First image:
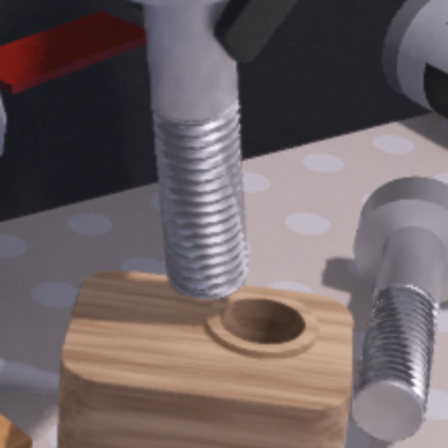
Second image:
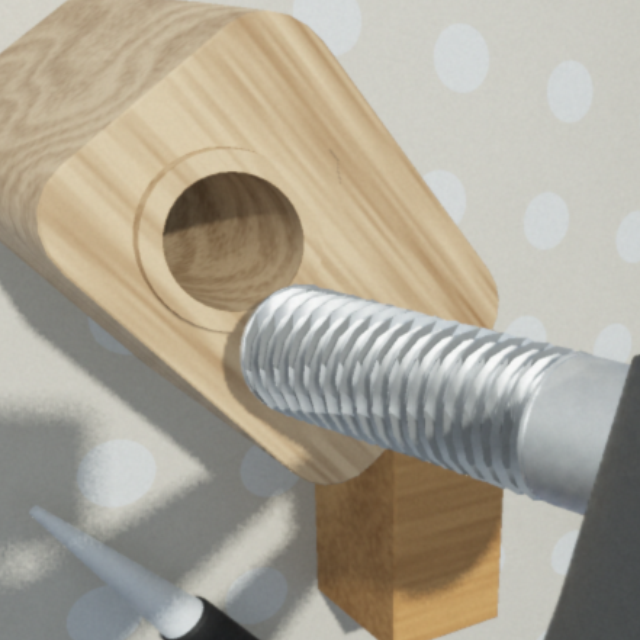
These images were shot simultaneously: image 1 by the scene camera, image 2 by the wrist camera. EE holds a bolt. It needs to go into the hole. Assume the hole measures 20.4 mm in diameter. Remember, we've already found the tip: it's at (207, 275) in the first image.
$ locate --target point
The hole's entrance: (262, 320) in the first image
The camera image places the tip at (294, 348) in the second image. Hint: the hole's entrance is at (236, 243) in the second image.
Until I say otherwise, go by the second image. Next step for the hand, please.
Swing the bolt's back end 8.5° toward the bottom of the picture and 9.3° nearer to the camera, pivoting on its tip. Shift the bolt 9.9 mm toward the top of the picture and 11.7 mm nearer to the camera. Then push it straight in.

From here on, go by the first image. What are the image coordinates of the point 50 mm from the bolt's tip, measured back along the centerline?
(195, 107)

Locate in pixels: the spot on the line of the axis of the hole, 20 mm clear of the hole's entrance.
(269, 247)

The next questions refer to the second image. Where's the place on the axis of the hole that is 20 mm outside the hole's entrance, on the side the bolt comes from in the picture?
(300, 272)

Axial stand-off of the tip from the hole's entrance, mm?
7.2 mm

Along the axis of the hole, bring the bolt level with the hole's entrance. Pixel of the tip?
(273, 336)

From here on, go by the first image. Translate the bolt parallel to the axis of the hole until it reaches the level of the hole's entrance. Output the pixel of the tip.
(205, 300)

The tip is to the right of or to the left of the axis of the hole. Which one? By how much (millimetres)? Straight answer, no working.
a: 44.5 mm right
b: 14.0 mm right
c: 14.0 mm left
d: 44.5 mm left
c

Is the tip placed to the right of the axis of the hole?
No
